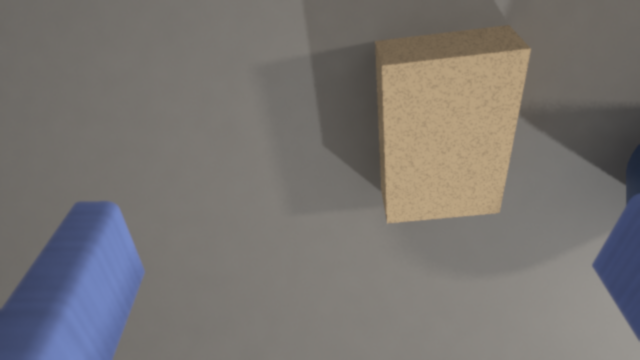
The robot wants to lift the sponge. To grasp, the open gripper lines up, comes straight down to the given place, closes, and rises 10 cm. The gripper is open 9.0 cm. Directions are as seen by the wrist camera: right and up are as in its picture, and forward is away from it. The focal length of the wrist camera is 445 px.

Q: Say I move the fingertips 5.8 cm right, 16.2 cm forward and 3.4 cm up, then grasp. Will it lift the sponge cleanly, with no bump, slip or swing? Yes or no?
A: Yes

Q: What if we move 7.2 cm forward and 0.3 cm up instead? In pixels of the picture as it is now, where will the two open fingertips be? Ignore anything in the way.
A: [219, 204] and [476, 200]

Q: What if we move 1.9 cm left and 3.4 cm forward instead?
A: [114, 223] and [455, 218]

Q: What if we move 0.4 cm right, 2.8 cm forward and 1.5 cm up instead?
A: [196, 164] and [554, 158]

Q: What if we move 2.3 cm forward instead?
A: [173, 228] and [546, 222]

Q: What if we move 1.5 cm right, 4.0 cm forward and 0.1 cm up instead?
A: [248, 217] and [571, 212]
